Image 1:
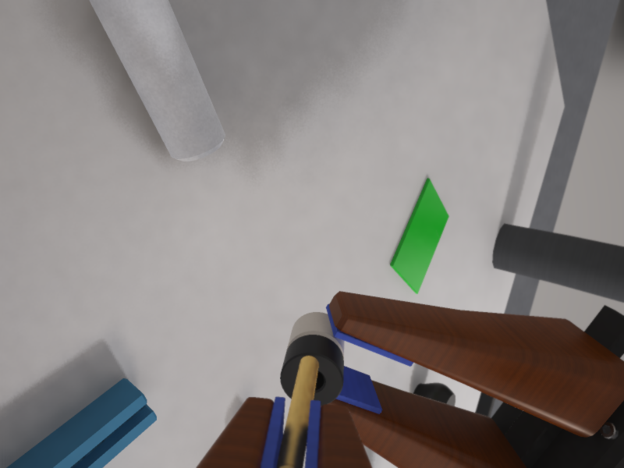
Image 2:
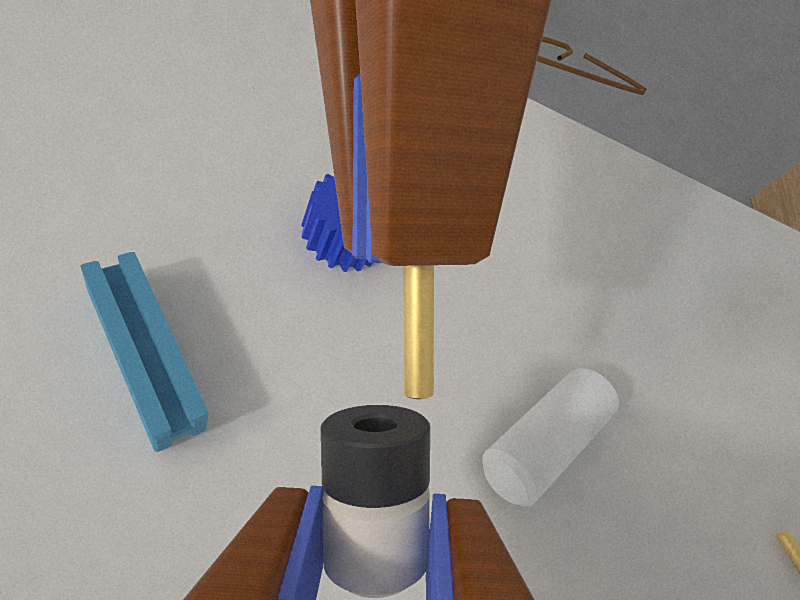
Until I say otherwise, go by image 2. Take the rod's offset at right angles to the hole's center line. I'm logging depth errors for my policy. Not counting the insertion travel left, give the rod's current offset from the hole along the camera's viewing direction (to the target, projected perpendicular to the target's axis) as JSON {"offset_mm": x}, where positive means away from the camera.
{"offset_mm": 3.4}
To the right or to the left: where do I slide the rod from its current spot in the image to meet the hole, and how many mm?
To the left, 6.6 mm
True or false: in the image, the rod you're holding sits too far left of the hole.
False
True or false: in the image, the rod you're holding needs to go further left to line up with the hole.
True
